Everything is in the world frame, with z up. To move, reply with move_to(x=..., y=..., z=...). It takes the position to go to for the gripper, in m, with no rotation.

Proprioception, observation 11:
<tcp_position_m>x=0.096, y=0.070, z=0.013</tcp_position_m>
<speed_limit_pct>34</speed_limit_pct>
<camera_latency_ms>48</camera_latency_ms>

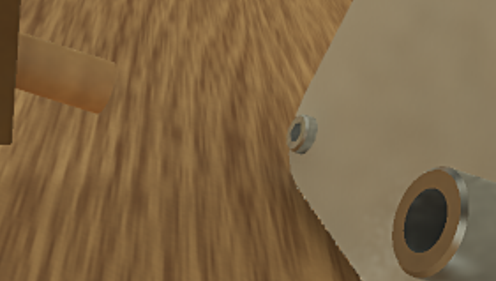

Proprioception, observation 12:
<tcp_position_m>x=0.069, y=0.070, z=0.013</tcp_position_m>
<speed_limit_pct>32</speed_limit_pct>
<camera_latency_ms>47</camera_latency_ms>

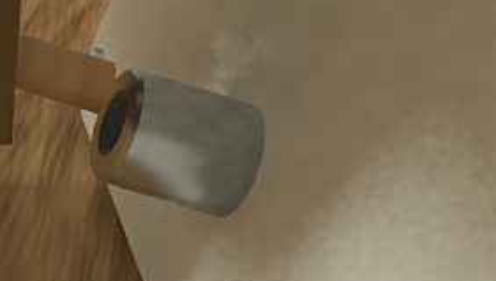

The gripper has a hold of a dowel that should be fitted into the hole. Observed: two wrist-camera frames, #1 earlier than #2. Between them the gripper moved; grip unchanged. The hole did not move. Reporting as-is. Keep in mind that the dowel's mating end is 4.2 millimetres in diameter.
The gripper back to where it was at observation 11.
move_to(x=0.096, y=0.070, z=0.013)
